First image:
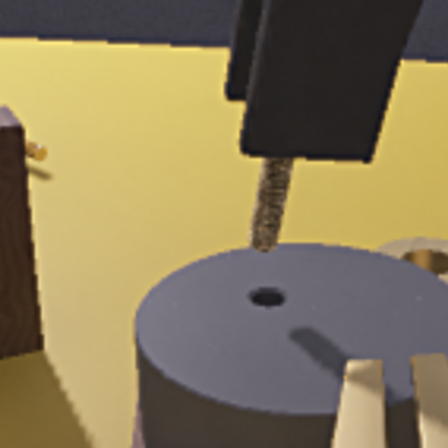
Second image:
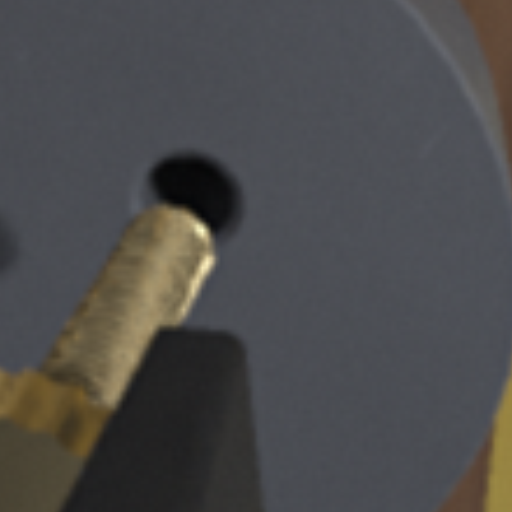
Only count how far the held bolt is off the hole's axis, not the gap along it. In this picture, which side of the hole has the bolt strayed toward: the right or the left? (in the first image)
It has strayed toward the left.
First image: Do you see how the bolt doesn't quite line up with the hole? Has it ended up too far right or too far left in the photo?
It's ended up too far left.
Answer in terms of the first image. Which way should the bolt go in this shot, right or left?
It should go right.
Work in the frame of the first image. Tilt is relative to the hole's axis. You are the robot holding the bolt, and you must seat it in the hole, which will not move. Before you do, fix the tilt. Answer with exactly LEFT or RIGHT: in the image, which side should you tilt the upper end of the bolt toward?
LEFT
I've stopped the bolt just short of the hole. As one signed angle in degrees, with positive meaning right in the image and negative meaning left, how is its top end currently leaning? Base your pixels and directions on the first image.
9°
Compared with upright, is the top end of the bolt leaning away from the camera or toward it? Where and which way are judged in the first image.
toward
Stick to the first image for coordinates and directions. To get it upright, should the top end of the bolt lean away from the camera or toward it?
away
